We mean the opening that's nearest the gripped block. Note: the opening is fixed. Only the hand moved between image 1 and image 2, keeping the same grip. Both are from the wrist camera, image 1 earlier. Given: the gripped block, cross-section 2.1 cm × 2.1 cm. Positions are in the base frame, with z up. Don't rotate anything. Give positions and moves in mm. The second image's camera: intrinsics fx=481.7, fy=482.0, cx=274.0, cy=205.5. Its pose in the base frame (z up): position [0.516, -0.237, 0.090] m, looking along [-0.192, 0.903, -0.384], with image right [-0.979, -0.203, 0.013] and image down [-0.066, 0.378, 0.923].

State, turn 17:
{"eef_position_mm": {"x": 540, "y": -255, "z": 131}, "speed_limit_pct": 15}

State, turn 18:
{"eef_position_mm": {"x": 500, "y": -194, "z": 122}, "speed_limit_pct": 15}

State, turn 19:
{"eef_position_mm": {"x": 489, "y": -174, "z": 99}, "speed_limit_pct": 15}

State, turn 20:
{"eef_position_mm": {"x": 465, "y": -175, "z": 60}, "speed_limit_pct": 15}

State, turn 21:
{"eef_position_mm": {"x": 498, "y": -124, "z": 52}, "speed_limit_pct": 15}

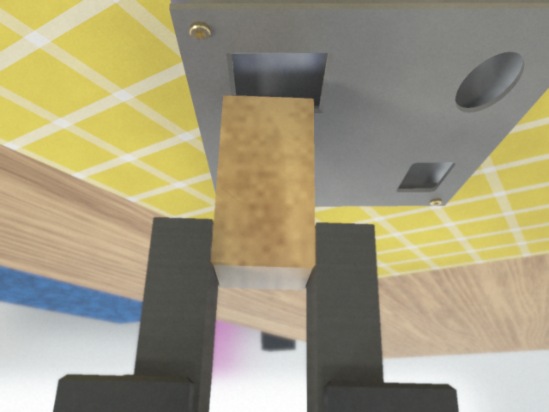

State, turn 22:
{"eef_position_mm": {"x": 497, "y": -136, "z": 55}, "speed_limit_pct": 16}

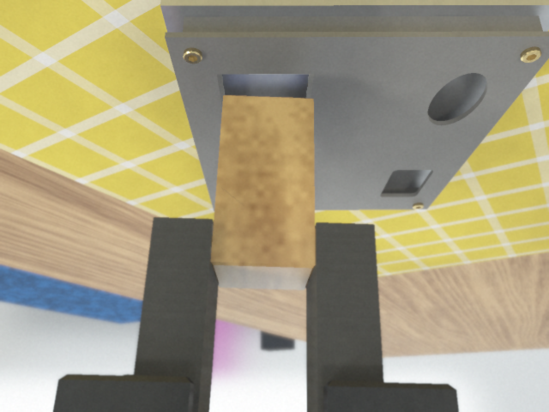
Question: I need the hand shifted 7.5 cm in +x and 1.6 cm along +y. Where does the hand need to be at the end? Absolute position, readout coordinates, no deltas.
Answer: {"x": 572, "y": -120, "z": 55}
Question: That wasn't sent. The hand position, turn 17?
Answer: {"x": 540, "y": -255, "z": 131}
